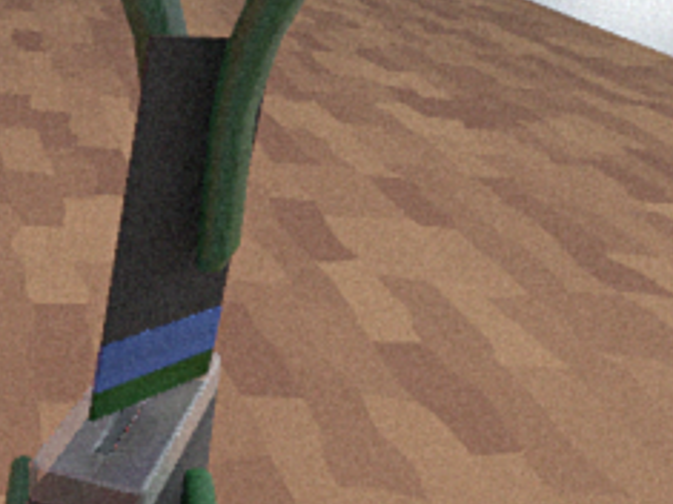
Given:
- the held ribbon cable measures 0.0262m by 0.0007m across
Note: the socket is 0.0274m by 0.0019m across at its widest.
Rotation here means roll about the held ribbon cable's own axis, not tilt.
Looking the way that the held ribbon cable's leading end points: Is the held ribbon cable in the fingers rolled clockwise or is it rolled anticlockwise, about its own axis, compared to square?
clockwise
